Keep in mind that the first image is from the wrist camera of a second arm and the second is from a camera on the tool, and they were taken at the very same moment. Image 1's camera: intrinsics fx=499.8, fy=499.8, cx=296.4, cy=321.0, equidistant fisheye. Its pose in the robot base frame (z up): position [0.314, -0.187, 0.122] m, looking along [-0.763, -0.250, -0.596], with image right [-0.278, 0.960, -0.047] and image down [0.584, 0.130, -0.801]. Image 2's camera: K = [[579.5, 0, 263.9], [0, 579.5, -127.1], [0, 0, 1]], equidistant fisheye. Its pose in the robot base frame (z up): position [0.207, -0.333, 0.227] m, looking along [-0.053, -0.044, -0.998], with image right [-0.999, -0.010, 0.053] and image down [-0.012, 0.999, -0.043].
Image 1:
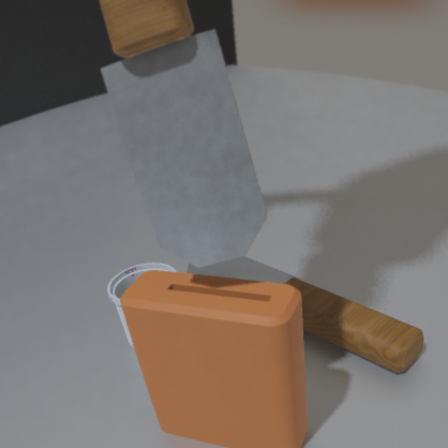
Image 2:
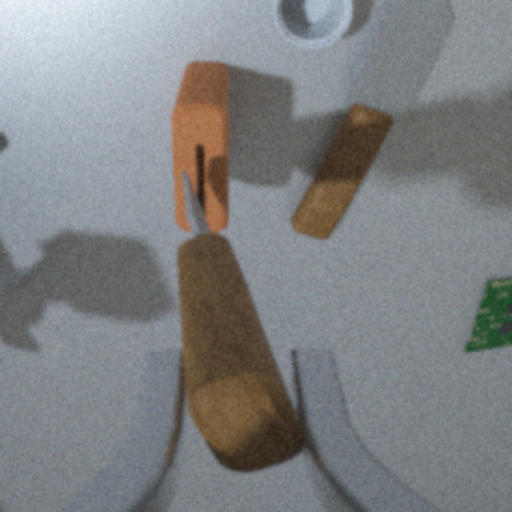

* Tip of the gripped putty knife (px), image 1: (222, 261)
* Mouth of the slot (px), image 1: (217, 292)
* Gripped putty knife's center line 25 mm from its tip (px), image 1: (191, 164)
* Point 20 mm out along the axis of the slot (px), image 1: (206, 222)
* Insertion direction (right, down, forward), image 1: [0.05, 0.80, 0.60]
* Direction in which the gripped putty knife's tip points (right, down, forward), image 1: [0.24, 0.87, 0.44]
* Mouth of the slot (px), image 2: (200, 182)
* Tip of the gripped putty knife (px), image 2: (198, 204)
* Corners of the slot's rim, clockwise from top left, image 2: (195, 144), (204, 144), (205, 219), (197, 218)
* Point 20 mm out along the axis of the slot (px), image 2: (197, 213)
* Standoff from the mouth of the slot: 10 mm
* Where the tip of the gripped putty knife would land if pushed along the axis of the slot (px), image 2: (200, 190)
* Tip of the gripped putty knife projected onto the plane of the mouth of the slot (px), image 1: (226, 294)

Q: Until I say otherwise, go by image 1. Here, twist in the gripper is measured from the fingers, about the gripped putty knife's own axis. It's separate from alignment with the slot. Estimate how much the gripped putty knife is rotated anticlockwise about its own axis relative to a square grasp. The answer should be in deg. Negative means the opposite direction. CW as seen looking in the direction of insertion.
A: +19

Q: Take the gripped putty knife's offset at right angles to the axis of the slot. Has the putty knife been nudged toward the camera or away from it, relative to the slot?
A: Toward it

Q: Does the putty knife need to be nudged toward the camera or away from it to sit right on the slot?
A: Away from it

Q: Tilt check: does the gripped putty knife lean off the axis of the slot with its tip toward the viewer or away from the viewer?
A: Toward

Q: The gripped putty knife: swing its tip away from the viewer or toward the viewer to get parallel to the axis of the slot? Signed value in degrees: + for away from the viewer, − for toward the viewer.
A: +12

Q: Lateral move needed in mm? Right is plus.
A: -2 mm

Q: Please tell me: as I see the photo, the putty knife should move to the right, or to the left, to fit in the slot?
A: To the left

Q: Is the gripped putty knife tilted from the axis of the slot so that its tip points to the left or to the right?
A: Right

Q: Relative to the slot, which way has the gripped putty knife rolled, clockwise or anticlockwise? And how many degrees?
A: 19° anticlockwise

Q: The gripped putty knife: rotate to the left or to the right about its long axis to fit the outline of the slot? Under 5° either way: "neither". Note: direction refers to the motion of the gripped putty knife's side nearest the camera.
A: Left

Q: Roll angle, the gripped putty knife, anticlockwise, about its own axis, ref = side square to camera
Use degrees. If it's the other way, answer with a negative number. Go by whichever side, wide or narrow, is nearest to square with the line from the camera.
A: -13

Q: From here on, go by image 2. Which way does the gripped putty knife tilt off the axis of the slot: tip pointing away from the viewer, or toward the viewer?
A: Away

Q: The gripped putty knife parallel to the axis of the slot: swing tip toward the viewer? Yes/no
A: Yes
